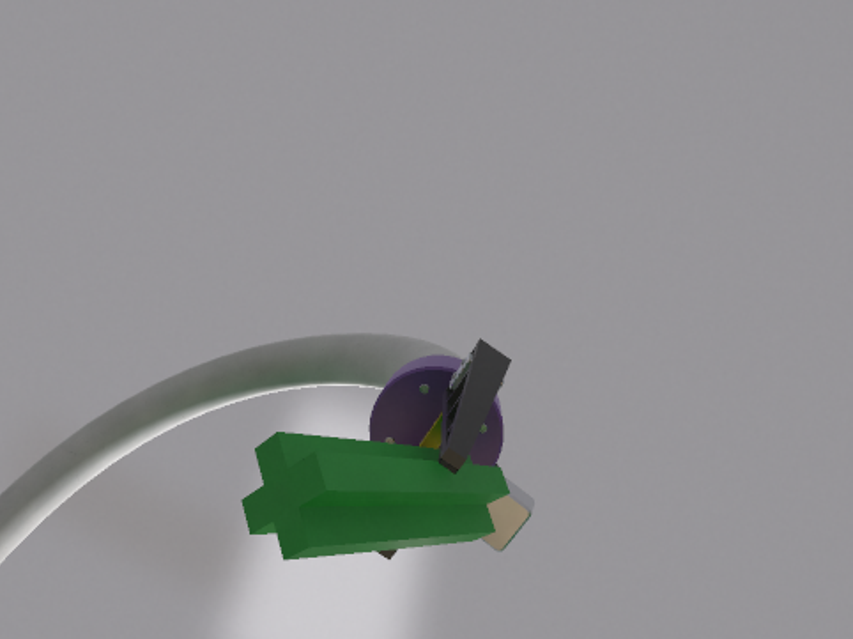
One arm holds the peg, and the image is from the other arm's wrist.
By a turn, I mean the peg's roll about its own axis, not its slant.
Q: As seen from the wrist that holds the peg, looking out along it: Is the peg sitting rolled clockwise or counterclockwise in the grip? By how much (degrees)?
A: Counterclockwise, 25.6°
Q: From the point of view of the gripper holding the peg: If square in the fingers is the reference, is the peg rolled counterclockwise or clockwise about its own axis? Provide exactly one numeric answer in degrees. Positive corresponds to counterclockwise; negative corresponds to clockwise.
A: 25.6
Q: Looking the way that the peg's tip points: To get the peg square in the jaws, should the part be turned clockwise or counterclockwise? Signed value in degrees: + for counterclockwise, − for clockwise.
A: -25.6
